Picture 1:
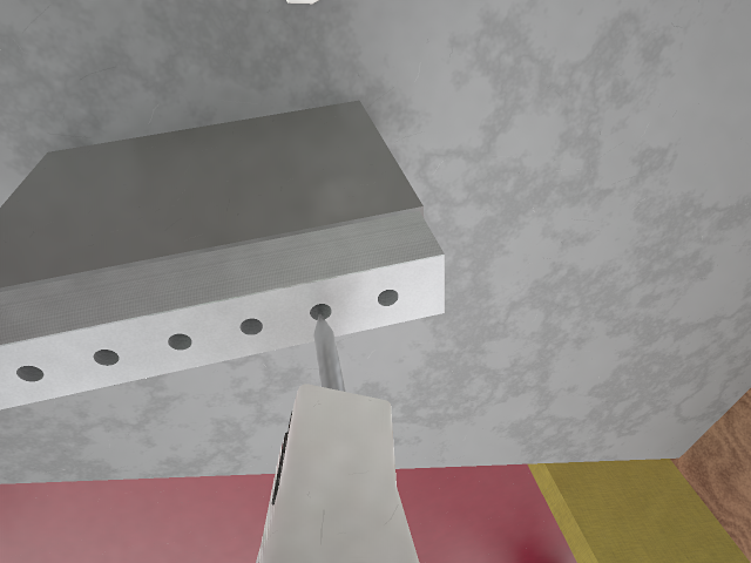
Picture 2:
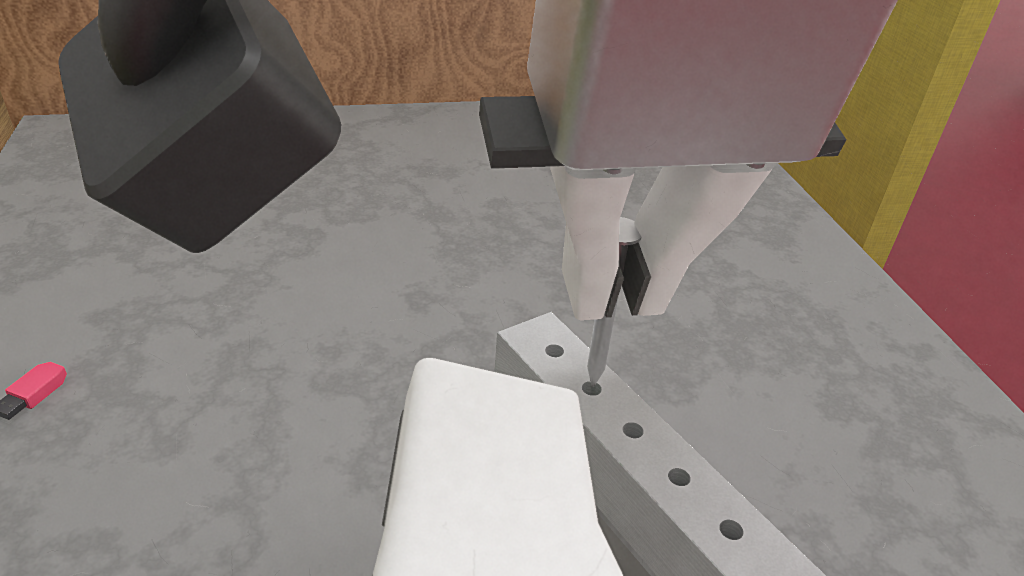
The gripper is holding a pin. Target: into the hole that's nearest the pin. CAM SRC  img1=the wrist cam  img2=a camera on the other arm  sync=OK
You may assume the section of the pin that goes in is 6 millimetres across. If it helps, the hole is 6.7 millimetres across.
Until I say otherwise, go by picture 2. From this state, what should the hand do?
It's lined up and straight, so push it straight in.
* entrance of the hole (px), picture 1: (320, 312)
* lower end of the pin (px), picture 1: (320, 315)
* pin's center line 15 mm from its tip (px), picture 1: (326, 349)
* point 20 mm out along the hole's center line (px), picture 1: (329, 358)
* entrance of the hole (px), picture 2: (591, 388)
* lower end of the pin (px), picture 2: (592, 386)
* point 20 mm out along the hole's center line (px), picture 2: (599, 343)
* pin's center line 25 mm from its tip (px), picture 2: (602, 329)
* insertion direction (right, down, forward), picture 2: [-0.06, 0.79, 0.61]
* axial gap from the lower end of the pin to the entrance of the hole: 1.2 mm
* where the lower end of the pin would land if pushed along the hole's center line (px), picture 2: (592, 389)
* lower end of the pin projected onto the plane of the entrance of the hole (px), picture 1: (319, 312)

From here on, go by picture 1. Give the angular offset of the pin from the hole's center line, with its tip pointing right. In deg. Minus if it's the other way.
0

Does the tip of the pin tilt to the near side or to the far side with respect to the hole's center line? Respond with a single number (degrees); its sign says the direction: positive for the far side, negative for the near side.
0
